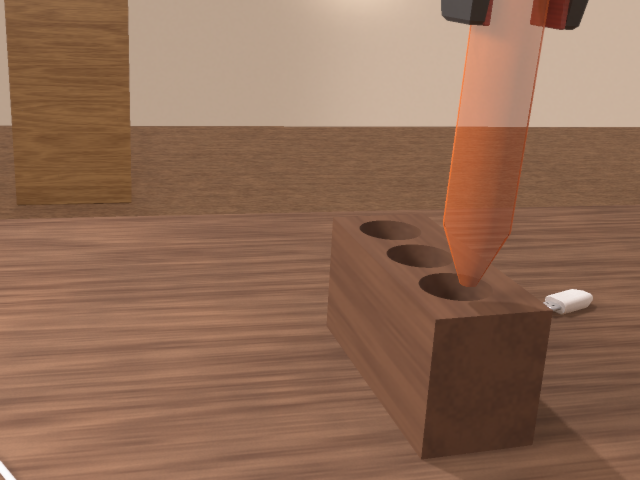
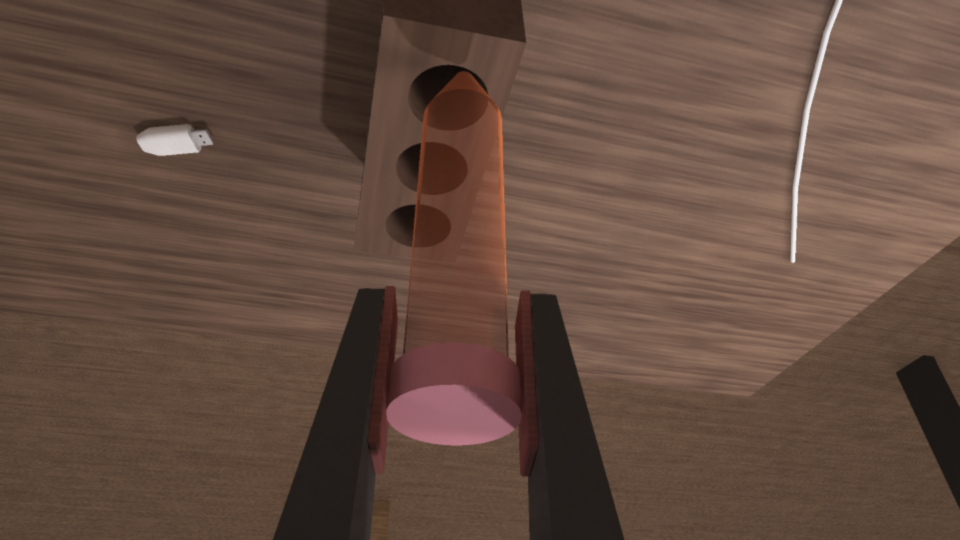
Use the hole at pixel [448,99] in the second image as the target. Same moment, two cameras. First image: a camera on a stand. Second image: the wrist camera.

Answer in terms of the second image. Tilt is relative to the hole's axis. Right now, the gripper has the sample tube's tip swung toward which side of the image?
Right
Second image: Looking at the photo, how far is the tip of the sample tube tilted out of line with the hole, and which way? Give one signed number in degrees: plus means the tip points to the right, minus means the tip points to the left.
2°
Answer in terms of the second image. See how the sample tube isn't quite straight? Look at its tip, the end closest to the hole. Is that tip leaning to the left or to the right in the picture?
Right
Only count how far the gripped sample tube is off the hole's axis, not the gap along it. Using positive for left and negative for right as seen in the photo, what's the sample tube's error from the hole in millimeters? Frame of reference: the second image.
-4.9 mm
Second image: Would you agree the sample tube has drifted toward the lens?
Yes
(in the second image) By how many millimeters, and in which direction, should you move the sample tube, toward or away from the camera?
12.4 mm away from the camera
